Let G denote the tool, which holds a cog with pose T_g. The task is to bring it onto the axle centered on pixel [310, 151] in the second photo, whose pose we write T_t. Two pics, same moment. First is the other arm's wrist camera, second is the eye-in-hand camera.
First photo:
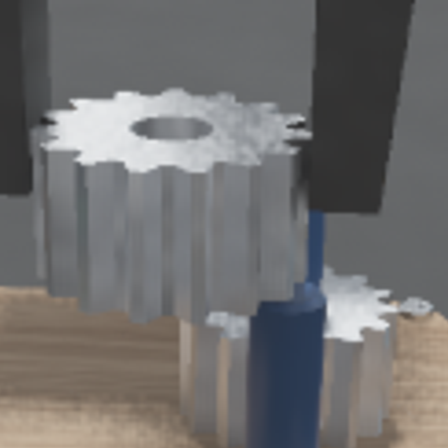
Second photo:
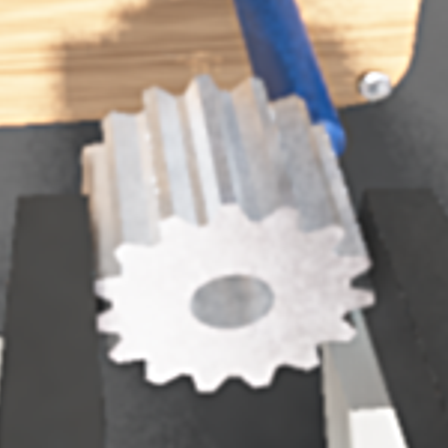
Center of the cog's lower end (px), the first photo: (171, 271)
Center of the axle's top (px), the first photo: (287, 291)
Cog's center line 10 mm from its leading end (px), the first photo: (171, 172)
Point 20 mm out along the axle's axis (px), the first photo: (296, 87)
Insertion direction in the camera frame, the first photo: [-0.01, 0.86, 0.52]
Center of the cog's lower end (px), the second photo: (205, 167)
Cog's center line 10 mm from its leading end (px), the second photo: (223, 258)
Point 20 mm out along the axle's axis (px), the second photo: (370, 344)
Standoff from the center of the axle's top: 1 mm
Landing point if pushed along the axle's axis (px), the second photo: (203, 155)
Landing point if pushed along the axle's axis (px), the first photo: (171, 285)
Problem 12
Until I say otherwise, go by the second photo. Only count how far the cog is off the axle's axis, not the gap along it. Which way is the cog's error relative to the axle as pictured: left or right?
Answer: Left
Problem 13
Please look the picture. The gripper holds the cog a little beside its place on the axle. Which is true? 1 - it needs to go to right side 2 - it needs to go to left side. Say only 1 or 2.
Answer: 1
